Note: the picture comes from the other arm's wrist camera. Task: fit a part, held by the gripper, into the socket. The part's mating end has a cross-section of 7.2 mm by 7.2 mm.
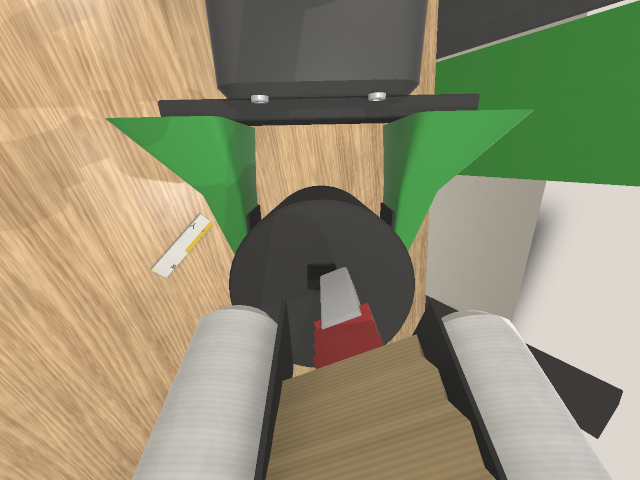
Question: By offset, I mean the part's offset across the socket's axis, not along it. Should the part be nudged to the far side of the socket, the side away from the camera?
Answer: No
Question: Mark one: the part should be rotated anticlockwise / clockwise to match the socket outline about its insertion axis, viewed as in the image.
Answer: clockwise
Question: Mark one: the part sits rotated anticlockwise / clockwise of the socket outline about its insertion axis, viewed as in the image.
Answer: anticlockwise
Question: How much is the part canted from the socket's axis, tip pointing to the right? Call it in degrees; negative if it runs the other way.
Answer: -1
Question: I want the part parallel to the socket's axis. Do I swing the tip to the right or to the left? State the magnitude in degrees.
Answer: Right, 1 degree
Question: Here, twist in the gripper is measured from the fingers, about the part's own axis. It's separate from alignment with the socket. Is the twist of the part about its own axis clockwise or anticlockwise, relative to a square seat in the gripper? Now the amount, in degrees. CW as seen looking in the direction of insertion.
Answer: Anticlockwise, 24 degrees
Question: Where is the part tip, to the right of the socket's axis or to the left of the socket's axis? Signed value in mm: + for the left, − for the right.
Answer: -4.0
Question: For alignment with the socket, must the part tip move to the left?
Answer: Yes
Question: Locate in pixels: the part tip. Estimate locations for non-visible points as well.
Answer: [337, 283]
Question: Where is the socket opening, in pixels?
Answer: [321, 276]
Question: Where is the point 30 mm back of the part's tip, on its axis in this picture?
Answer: [355, 379]
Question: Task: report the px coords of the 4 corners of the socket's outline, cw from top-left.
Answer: [306, 263], [335, 263], [335, 289], [307, 290]
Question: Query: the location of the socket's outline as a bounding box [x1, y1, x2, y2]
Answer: [306, 263, 335, 290]
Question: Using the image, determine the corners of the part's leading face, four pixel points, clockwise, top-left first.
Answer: [319, 276], [345, 265], [355, 289], [329, 299]
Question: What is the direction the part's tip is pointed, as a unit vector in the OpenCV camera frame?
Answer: [-0.01, -0.27, 0.96]
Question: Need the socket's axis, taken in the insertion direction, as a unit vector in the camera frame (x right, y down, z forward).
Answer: [0.00, -0.28, 0.96]
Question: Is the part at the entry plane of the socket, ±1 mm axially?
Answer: No
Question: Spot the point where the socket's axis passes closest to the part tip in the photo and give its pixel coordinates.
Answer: [321, 281]
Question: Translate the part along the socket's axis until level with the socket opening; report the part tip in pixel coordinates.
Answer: [336, 278]
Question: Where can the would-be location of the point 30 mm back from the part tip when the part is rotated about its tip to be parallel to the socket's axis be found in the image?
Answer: [353, 382]
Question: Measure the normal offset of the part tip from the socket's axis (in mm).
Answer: 4.1 mm
